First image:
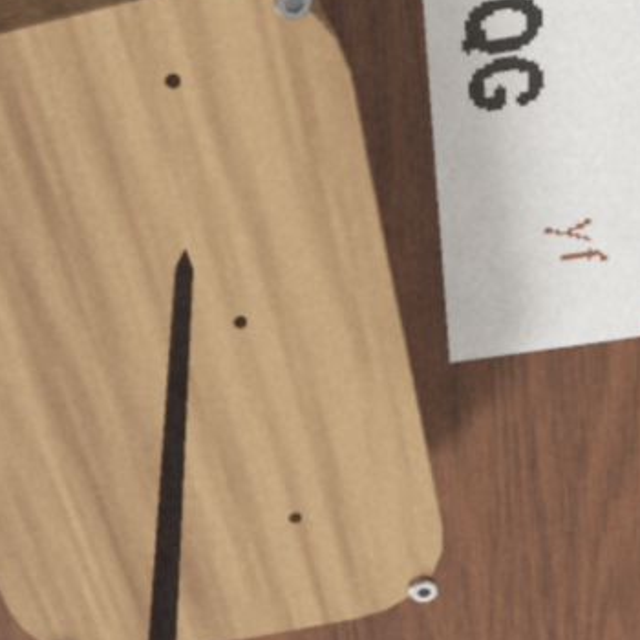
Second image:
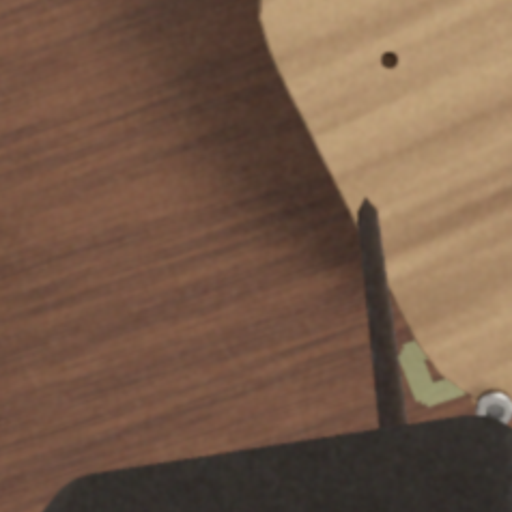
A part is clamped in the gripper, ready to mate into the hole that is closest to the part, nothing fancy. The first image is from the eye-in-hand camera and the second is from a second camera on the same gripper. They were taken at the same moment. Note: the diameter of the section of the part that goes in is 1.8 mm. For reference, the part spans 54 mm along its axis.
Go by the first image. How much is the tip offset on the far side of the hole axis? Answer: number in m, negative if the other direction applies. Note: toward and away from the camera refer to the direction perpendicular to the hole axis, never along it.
-0.0005
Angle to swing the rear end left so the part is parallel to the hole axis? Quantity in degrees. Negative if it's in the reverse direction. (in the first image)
-5
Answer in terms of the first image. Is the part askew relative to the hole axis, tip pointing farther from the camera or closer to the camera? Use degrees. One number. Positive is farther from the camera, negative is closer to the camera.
-6
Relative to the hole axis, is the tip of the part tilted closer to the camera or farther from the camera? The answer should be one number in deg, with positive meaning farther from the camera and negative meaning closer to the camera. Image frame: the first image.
-6
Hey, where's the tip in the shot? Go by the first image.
(185, 249)
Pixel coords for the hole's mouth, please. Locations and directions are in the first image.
(173, 81)
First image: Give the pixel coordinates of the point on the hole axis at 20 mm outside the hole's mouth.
(179, 158)
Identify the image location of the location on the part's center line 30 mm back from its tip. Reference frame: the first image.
(167, 551)
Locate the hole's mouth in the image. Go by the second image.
(388, 60)
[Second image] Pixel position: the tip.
(365, 198)
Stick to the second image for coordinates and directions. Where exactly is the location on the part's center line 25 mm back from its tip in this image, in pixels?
(388, 386)
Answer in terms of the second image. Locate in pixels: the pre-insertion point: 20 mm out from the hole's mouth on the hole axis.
(380, 121)
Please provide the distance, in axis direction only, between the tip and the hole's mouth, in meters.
0.0379 m
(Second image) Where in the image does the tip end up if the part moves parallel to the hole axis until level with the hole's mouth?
(384, 61)
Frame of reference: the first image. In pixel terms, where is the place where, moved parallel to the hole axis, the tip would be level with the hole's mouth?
(172, 77)
